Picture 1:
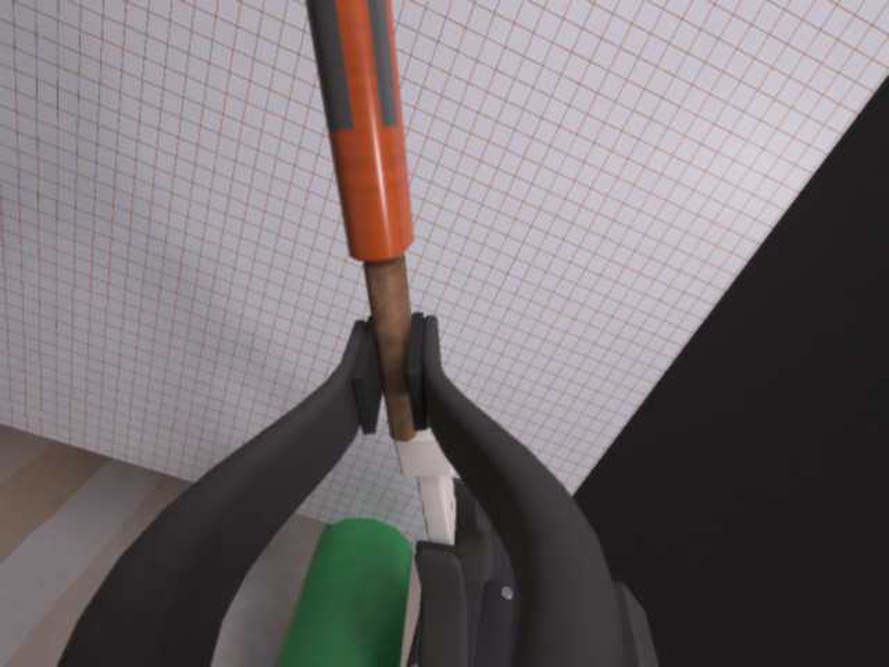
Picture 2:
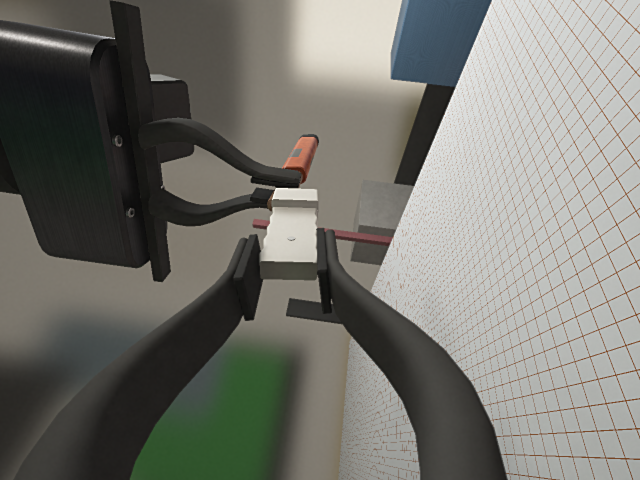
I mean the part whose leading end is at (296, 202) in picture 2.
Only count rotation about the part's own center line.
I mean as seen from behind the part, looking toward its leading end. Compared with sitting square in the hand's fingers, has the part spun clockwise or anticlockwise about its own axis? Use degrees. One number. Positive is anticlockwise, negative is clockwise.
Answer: -8
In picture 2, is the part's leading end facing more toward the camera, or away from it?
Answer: away
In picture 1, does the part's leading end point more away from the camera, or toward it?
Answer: toward
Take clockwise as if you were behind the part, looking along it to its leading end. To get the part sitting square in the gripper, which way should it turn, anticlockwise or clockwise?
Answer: anticlockwise
